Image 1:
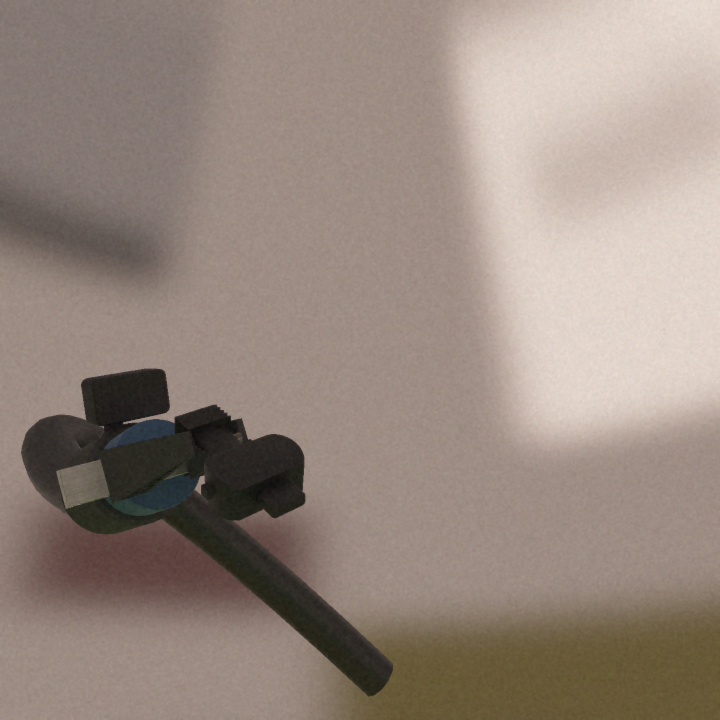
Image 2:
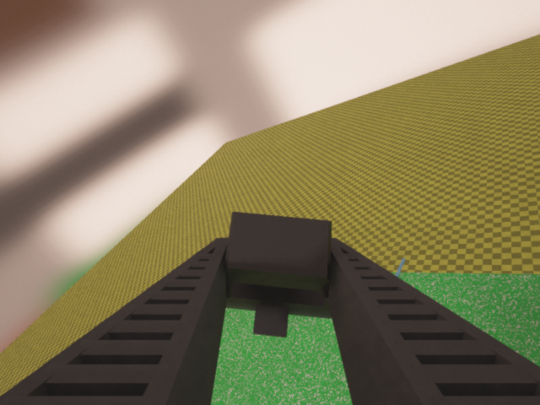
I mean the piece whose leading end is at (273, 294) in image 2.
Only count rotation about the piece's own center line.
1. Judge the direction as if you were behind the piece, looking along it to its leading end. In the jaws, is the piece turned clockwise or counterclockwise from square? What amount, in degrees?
5.8° clockwise
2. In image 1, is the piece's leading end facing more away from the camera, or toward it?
toward
